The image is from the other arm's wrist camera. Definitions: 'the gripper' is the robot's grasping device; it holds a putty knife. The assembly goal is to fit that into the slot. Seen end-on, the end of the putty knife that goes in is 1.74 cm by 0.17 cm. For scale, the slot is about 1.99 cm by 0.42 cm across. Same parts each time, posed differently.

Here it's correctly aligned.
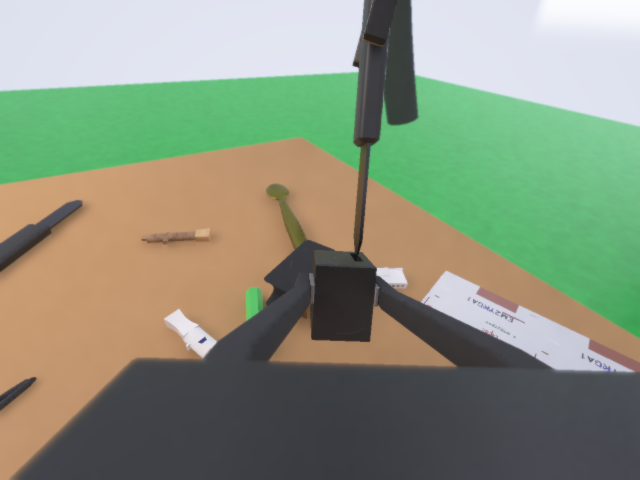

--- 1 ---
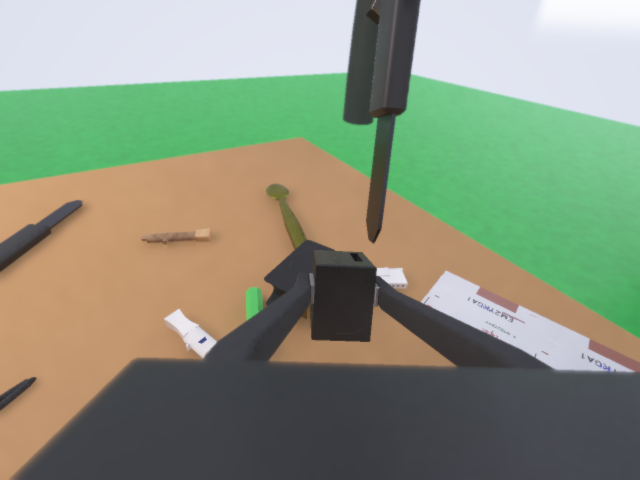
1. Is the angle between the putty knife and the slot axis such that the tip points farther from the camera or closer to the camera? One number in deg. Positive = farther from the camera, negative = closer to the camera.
5
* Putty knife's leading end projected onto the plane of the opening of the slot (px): (369, 264)

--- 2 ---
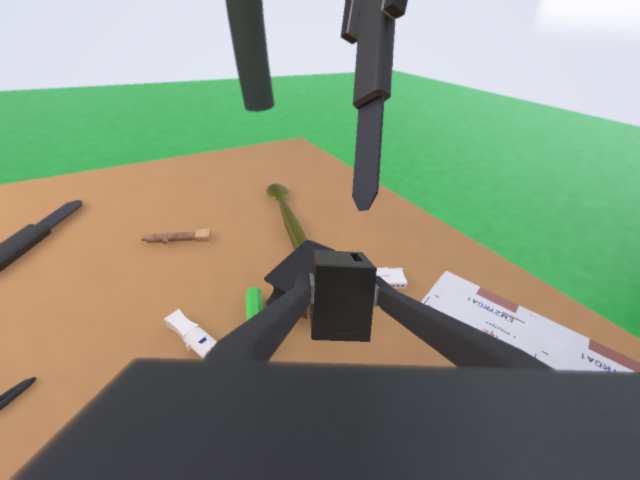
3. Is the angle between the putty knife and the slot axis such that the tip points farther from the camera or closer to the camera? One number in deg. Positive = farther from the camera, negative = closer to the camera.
-14
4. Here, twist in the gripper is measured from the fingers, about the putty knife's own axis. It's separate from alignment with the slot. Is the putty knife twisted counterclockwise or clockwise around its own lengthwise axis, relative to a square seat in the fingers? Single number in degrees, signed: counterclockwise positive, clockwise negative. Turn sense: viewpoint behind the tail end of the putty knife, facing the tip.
0
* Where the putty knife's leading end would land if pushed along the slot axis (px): (359, 259)

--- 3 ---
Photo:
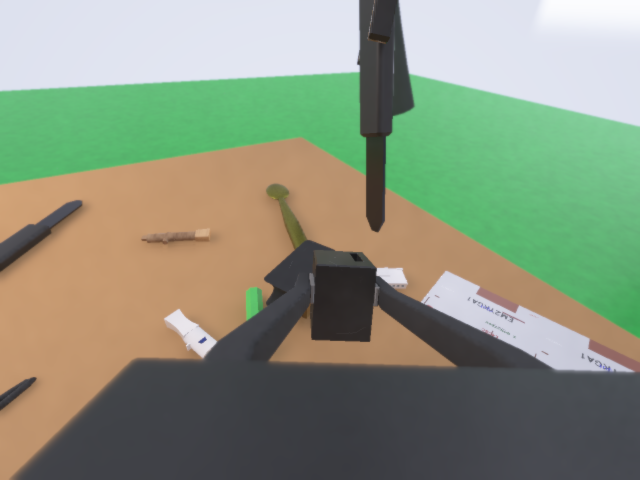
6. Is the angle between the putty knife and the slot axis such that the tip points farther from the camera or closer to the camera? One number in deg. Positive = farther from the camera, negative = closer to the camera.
9
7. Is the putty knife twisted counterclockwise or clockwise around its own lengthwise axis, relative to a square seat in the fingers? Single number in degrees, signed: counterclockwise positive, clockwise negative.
21
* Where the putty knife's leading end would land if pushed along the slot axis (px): (373, 248)
